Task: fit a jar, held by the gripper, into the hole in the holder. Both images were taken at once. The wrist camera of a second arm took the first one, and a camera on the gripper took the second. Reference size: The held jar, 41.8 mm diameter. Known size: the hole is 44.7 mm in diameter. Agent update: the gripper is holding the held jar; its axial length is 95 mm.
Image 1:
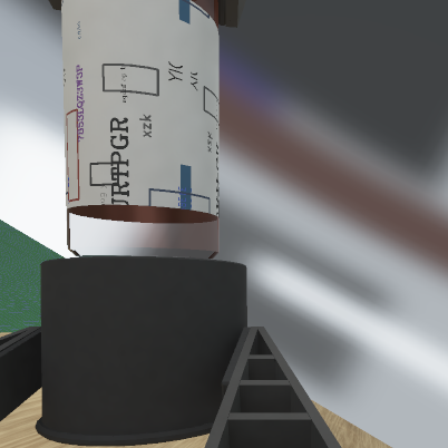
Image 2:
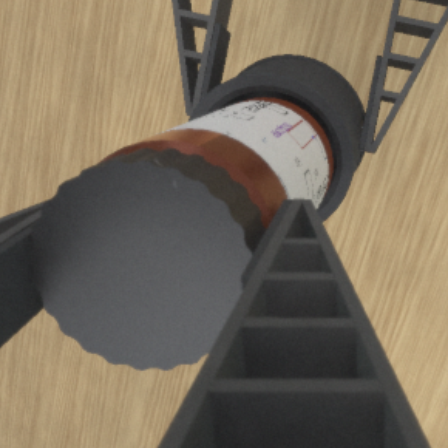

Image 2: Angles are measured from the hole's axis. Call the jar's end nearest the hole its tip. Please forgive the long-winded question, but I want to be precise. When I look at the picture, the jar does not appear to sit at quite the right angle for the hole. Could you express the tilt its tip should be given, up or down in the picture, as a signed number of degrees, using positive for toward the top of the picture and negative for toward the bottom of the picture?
+4°
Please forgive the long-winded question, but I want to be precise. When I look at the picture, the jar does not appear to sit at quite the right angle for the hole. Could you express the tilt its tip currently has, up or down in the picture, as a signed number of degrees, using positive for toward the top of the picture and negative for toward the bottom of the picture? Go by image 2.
-4°
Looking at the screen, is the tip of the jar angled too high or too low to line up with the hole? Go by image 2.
Too low
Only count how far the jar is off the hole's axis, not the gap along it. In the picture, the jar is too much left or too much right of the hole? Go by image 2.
Too much right
